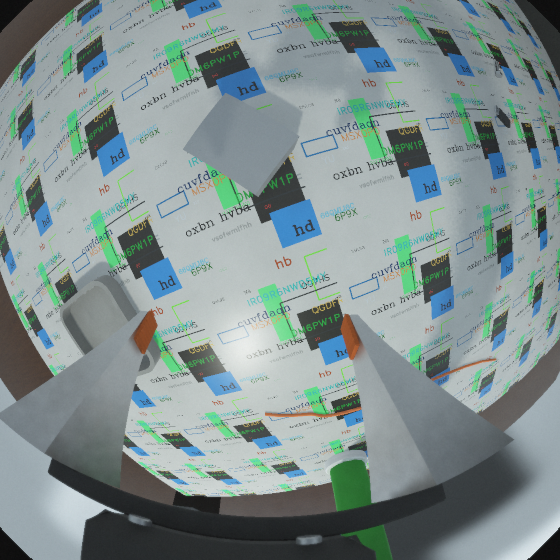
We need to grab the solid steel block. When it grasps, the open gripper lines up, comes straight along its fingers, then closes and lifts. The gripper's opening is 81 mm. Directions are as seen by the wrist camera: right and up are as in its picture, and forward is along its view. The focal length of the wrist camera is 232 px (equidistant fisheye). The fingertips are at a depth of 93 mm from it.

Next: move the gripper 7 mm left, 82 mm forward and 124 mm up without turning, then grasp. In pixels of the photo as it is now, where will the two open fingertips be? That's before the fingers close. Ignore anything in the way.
(207, 154) and (302, 153)

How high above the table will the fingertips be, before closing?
27 mm

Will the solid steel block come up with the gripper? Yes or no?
No

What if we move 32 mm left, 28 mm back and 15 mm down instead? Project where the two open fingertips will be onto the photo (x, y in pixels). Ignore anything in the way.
(67, 357) and (261, 385)

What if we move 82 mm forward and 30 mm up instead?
(209, 262) and (314, 263)

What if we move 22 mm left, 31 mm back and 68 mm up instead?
(87, 152) and (292, 124)

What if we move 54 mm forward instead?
(196, 305) and (320, 306)
